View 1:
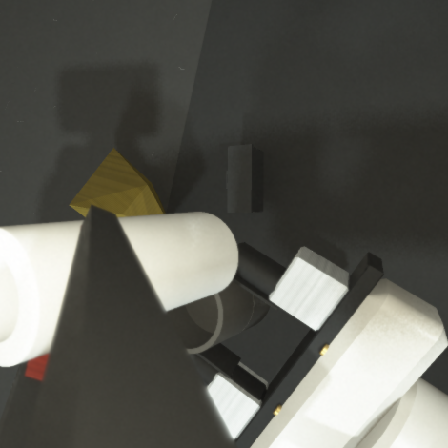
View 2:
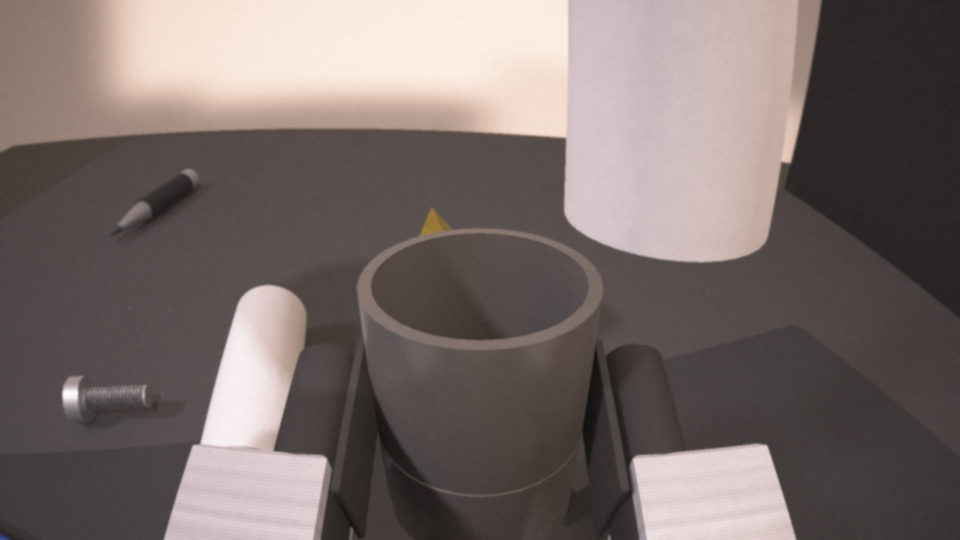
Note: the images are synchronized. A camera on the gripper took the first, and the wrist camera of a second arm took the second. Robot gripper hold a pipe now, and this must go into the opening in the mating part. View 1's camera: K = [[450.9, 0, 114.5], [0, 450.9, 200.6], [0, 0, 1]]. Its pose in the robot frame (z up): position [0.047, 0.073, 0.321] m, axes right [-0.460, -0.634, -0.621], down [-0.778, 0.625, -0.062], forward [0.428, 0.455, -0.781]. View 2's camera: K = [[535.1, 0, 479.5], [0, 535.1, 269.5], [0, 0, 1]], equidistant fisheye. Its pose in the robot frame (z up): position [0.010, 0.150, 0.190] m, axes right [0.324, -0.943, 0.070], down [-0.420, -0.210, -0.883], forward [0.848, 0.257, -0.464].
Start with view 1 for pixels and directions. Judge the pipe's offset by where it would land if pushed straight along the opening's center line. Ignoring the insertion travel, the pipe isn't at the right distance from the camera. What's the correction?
Move it farther from the camera.
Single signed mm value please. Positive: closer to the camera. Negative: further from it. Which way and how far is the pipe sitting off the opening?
21.6
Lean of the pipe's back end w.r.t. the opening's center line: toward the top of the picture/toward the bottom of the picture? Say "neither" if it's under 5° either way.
neither
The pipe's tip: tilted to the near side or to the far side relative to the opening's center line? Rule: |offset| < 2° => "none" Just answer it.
none
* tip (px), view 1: (199, 253)
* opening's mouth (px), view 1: (182, 308)
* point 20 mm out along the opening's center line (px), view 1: (154, 317)
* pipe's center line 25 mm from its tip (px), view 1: (162, 261)
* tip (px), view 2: (666, 214)
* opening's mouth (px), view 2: (480, 277)
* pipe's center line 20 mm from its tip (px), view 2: (678, 86)
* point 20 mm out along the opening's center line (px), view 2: (480, 151)
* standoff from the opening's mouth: 10.2 mm
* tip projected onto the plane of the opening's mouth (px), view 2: (657, 272)
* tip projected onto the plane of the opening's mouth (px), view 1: (212, 251)
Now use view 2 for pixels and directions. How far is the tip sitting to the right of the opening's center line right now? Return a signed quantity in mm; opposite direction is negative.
28.2
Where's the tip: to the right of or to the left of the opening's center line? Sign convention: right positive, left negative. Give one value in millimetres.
28.2
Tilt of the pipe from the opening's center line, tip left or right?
right
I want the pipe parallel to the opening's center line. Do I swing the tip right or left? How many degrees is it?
2° left
